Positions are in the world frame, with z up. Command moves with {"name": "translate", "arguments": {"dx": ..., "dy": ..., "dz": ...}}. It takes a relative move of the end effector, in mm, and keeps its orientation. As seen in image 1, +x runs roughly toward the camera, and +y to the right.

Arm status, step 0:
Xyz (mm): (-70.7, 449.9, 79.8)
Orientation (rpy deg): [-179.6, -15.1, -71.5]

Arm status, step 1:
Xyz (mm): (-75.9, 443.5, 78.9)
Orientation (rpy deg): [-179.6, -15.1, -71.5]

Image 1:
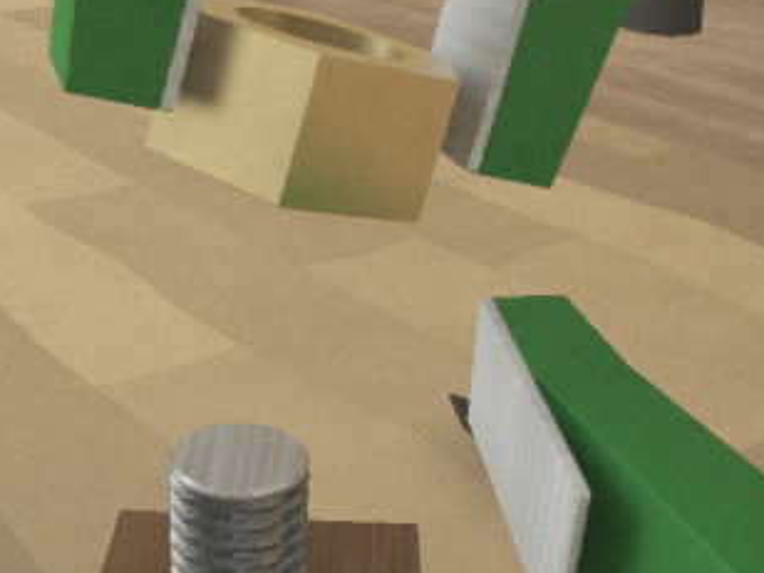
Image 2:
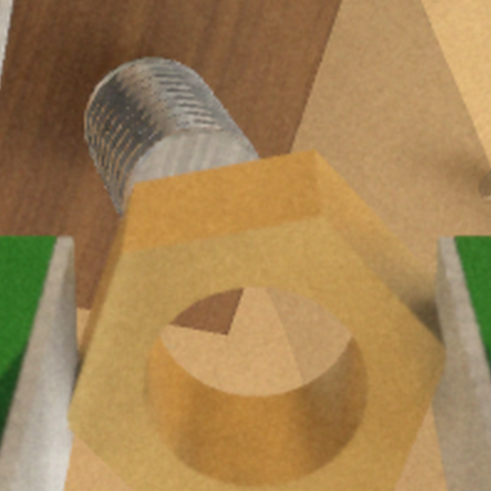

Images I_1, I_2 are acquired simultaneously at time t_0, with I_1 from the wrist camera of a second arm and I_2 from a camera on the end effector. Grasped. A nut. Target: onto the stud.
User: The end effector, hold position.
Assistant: {"name": "translate", "arguments": {"dx": 0.0, "dy": 0.0, "dz": 0.0}}
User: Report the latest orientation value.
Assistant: [-179.6, -15.1, -71.5]
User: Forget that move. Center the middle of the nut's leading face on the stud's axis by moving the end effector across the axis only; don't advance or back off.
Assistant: {"name": "translate", "arguments": {"dx": -3.8, "dy": -4.5, "dz": 0.0}}
